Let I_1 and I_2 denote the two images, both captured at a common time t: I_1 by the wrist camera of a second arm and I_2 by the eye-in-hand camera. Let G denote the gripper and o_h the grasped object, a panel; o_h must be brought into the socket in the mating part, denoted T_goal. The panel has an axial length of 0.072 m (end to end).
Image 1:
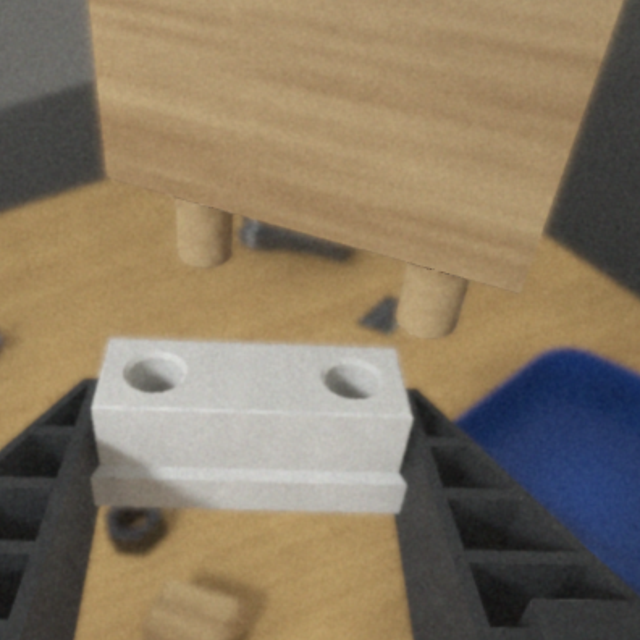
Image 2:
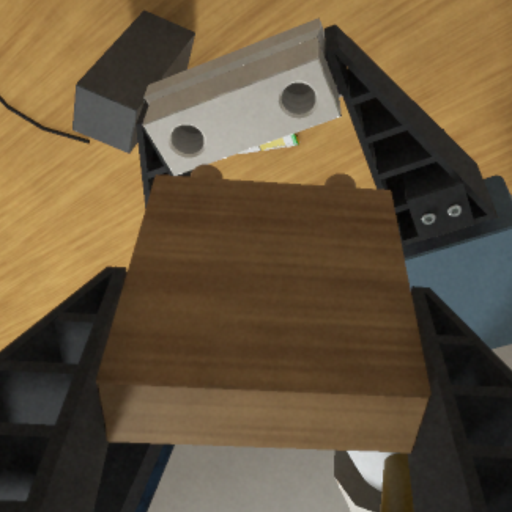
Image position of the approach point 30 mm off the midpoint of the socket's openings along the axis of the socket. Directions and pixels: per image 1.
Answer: (263, 211)
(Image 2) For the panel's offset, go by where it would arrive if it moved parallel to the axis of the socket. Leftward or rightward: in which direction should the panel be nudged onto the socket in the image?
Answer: Leftward
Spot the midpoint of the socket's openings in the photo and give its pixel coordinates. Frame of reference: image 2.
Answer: (241, 120)
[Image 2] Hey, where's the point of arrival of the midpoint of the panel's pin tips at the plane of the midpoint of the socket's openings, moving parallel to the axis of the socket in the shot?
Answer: (275, 136)
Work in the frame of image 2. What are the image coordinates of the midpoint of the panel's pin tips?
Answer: (274, 181)
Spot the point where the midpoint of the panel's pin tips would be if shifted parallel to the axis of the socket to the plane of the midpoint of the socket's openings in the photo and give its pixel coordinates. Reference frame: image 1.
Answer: (296, 407)
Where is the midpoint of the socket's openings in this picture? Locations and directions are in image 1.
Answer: (254, 374)
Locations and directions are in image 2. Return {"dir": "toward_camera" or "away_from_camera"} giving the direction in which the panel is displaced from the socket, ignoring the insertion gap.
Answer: {"dir": "away_from_camera"}
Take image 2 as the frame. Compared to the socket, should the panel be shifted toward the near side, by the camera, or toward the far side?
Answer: Toward the near side, 3.6 mm.
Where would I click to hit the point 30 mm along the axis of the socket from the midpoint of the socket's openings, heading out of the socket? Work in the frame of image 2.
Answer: (234, 182)
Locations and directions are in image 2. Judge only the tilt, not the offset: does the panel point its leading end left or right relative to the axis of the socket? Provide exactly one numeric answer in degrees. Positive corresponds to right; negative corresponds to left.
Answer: 0
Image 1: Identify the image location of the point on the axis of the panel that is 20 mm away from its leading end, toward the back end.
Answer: (325, 147)
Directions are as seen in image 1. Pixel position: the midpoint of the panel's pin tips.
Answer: (309, 288)
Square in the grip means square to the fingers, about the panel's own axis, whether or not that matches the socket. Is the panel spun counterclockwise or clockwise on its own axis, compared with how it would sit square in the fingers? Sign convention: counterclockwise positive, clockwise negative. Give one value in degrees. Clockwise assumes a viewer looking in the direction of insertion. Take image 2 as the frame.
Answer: 1
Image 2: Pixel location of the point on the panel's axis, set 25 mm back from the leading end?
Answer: (271, 243)
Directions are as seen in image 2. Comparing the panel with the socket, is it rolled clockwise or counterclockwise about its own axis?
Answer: clockwise
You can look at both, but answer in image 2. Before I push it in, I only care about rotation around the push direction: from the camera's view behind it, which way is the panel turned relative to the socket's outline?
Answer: Clockwise
